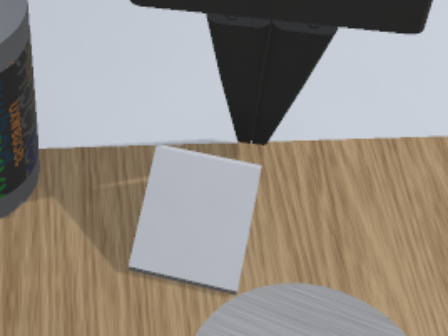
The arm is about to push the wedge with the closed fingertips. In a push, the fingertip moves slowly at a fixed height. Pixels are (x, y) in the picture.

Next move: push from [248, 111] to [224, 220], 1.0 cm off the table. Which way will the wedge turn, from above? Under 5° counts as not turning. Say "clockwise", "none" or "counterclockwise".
clockwise
